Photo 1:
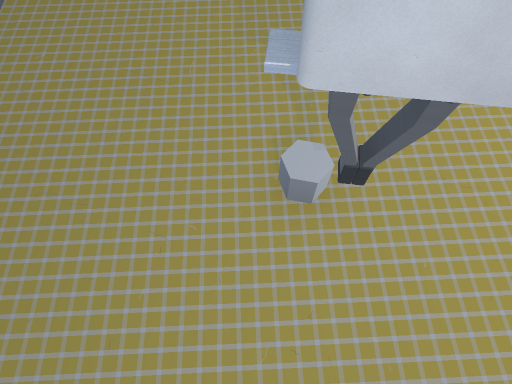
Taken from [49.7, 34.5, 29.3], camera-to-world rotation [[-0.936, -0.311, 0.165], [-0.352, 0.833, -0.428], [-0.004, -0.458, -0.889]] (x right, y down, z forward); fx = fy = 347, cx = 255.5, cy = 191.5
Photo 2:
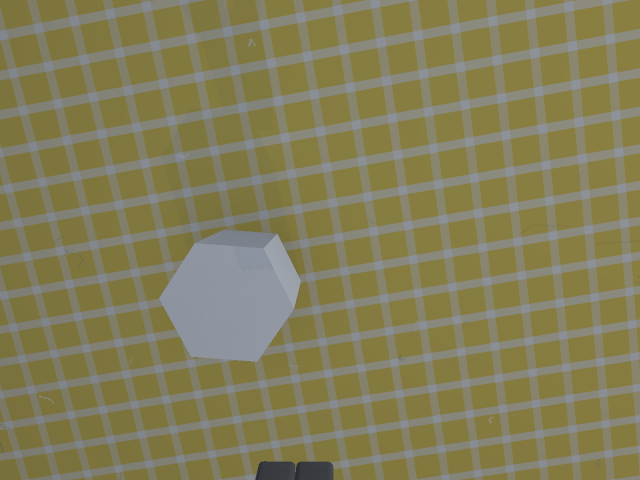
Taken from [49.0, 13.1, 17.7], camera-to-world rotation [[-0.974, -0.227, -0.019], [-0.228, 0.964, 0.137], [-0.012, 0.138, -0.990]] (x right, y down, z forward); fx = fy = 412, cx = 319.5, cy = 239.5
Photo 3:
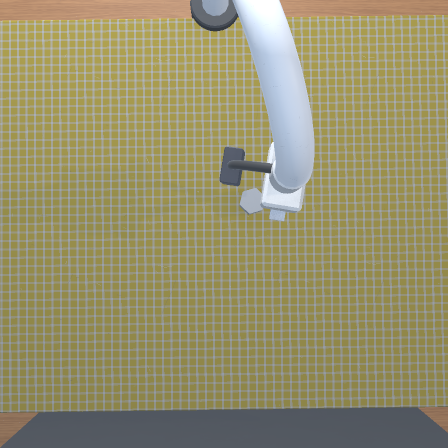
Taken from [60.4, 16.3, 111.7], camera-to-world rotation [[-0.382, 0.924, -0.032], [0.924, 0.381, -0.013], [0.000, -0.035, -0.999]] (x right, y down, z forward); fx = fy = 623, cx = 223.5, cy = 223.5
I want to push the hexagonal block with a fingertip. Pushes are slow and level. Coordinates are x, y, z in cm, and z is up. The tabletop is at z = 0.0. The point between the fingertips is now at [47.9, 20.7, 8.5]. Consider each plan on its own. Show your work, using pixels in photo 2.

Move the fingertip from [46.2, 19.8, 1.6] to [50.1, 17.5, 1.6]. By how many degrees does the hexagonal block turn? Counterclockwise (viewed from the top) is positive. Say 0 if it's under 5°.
Center of mass: [238, 288]
Path: [354, 356] to [274, 283]
Looking along the push, its line passes 1.0 cm right of the center of mass.
Pushing on the right turns it counterclockwise.
Answer: 28

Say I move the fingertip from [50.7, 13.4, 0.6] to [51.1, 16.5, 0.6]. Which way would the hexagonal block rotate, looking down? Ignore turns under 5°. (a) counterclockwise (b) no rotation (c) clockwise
Center of mass: [238, 288]
Path: [283, 180] to [258, 248]
Looking along the push, its line passes 0.1 cm left of the center of mass.
That leaves almost no lever to turn it.
Answer: b

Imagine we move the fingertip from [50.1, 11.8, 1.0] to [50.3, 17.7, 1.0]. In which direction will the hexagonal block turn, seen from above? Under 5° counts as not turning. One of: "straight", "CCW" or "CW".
Center of mass: [238, 288]
Path: [306, 143] to [269, 284]
Looking along the push, its line passes 1.1 cm left of the center of mass.
Pushing on the left turns it clockwise.
Answer: CW
